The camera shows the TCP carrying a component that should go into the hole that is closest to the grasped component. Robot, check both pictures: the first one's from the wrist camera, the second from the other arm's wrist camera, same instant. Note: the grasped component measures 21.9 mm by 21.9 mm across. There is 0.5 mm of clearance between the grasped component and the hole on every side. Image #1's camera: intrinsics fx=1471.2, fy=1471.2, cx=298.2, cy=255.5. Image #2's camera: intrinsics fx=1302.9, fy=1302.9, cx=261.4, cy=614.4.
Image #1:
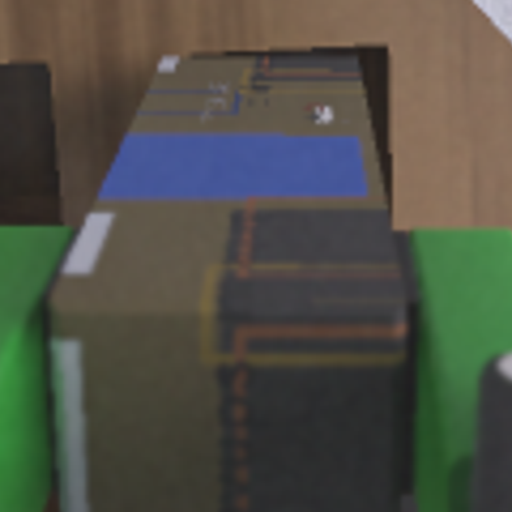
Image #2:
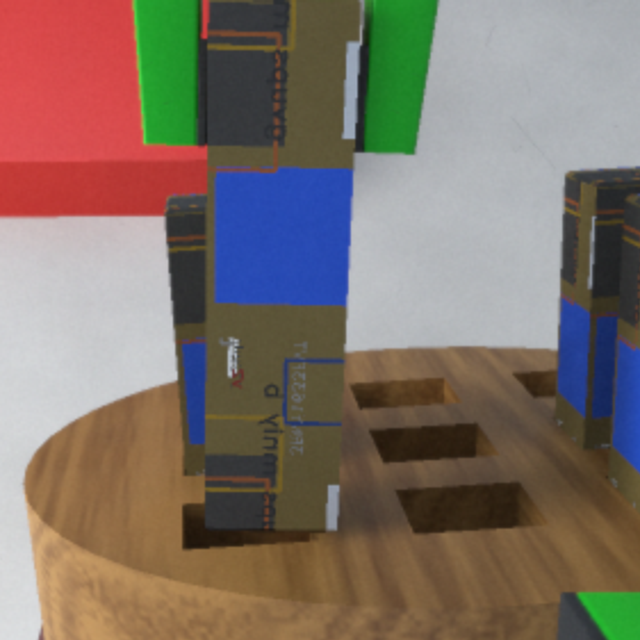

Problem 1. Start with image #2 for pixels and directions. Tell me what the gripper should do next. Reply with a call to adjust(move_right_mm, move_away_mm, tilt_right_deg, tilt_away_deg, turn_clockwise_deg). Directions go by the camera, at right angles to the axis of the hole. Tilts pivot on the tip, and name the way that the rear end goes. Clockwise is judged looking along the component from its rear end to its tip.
adjust(-3.9, -0.1, -4, -2, -2)
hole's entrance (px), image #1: (293, 147)
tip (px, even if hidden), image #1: (260, 151)
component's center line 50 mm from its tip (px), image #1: (246, 300)
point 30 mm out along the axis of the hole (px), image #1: (316, 209)
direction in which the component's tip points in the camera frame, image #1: [0.00, -0.31, 0.95]
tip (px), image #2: (269, 513)
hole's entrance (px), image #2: (247, 521)
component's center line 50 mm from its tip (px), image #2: (277, 212)
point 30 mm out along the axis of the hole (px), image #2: (237, 350)
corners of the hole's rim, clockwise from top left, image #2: (182, 504), (307, 495), (319, 540), (181, 550)
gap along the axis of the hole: 1.3 mm
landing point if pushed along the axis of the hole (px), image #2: (270, 520)
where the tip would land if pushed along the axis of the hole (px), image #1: (260, 149)
